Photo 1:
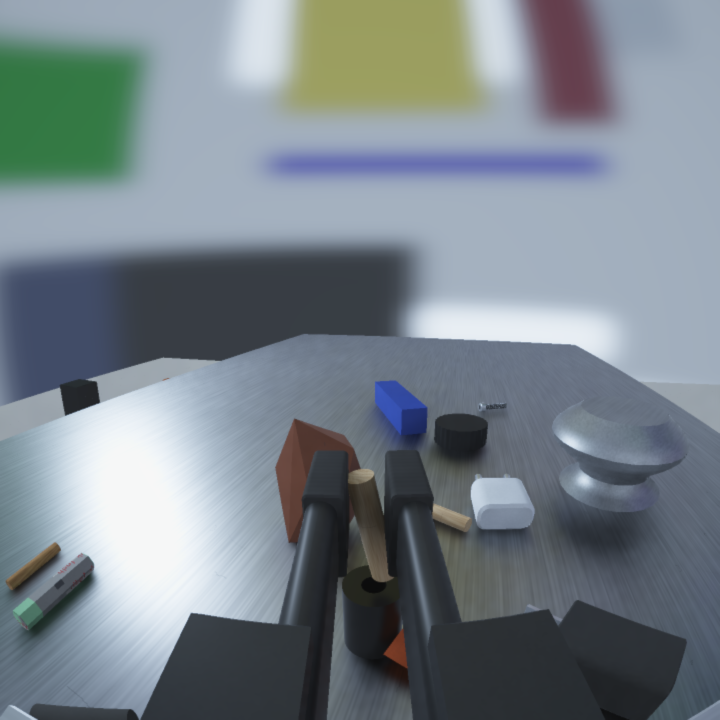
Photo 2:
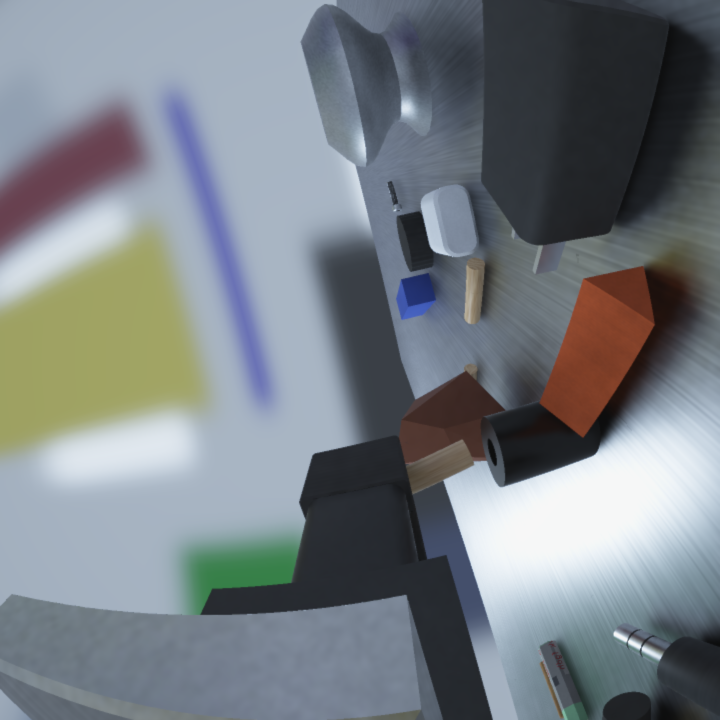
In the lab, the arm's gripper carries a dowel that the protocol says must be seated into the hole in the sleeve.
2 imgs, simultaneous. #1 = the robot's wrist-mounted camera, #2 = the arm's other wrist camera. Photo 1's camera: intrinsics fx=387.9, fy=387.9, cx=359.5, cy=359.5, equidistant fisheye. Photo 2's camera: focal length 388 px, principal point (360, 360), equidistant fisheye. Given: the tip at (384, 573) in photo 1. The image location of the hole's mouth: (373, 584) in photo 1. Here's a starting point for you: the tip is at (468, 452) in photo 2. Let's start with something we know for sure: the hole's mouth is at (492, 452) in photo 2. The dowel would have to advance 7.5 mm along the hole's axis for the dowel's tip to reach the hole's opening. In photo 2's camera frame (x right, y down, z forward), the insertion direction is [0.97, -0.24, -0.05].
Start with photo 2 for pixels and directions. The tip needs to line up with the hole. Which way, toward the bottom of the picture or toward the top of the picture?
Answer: Down

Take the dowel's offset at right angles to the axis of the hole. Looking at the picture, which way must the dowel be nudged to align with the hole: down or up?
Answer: Down

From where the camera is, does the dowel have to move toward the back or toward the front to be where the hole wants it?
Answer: back

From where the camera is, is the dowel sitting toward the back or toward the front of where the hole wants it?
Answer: front

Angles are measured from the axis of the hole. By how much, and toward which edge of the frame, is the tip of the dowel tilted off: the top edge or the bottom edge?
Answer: 11° toward the top edge
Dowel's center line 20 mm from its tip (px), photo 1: (372, 527)
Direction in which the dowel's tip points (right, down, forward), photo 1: [0.21, 0.96, 0.20]
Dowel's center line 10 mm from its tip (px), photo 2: (436, 467)
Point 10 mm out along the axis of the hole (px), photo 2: (459, 461)
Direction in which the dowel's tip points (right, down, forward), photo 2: [0.90, -0.43, -0.07]
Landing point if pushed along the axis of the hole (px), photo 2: (493, 445)
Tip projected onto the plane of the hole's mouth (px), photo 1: (383, 588)

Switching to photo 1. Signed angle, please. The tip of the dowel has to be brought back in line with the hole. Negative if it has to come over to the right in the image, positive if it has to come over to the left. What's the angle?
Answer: 12°

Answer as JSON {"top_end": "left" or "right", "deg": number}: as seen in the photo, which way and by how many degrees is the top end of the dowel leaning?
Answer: {"top_end": "left", "deg": 12}
